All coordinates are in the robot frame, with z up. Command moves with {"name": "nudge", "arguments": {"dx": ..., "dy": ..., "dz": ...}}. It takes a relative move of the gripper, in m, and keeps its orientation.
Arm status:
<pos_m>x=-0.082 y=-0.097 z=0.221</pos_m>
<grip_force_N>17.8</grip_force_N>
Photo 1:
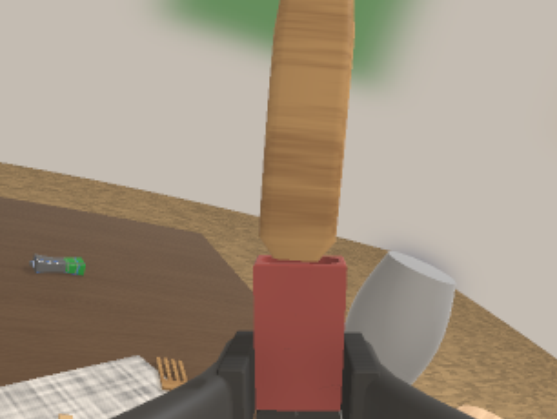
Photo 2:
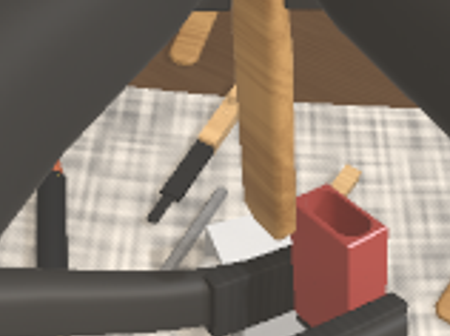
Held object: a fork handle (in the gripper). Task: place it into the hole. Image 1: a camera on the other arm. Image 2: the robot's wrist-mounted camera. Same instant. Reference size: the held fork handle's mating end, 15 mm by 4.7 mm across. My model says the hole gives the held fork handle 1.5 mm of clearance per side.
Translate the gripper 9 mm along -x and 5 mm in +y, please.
{"name": "nudge", "arguments": {"dx": -0.009, "dy": 0.005, "dz": 0.000}}
